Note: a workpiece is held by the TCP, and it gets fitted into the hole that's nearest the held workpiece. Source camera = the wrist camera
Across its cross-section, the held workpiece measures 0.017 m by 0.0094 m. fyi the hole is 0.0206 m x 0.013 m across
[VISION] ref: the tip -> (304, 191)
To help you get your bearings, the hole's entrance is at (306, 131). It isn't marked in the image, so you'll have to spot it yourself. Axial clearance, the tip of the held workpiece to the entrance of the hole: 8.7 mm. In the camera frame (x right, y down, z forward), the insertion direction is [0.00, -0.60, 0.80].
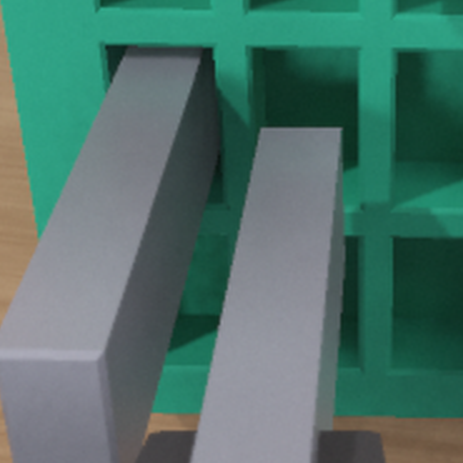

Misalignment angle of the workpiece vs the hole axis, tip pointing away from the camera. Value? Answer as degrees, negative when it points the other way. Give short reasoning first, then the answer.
Tip at (304, 191)
50 mm back along its center line: (272, 434)
If it were straight, that would be at (272, 434)
The difference has a component of 0.0 px closer to the camera
At about 8.77 px/mm, that's 0.0 / 8.77 = 0.0 mm
Its tail end leans asin(0.0 / 50) = 0° that way
=> 0
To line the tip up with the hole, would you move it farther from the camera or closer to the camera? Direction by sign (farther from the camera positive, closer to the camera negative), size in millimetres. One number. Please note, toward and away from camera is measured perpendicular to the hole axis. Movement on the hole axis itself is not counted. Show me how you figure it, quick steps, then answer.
Tip at (304, 191), hole at (306, 131)
Gap along the axis ≈ 8.7 mm
Pushed straight in, it lands at (308, 161)
Its miss has a component of 28.6 px farther from the camera
Scale that way ≈ 7.43 px/mm
Offset = 28.6 / 7.43 = 3.8 mm
=> -3.8
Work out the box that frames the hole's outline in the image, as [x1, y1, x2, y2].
[250, 49, 359, 208]
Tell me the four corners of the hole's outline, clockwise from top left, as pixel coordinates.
(250, 49), (359, 51), (359, 208), (258, 206)
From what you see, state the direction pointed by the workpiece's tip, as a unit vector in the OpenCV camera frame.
[0.00, -0.60, 0.80]
